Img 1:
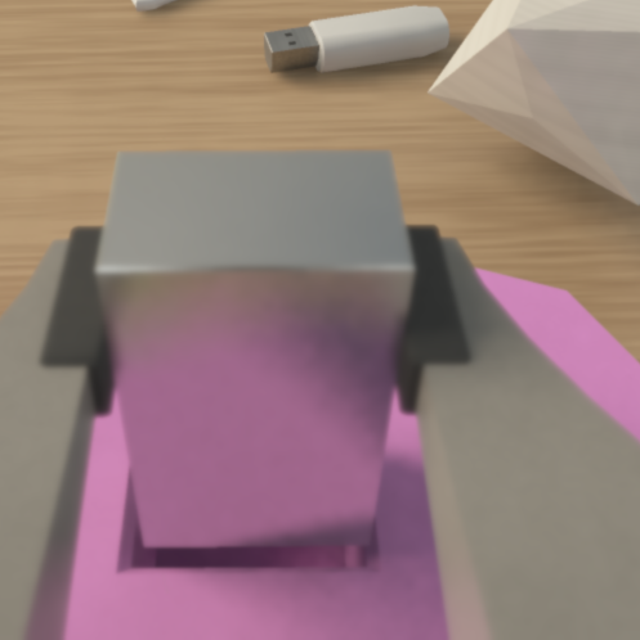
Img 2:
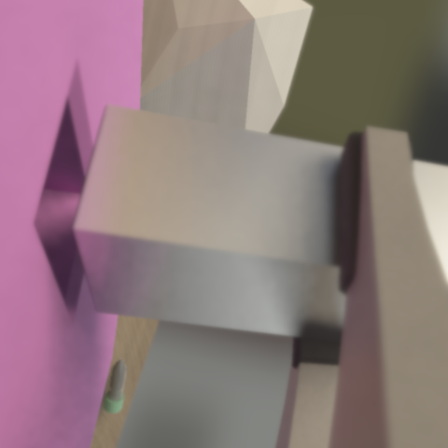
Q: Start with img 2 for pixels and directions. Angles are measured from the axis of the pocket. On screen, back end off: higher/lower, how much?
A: Lower, 2°
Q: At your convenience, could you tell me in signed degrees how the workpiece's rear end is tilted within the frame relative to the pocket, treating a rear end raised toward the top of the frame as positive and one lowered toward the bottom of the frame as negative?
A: -2°
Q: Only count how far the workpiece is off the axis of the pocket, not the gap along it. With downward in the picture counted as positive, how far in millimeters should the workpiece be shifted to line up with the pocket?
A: -1 mm
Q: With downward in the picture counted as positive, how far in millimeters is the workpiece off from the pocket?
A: +1 mm
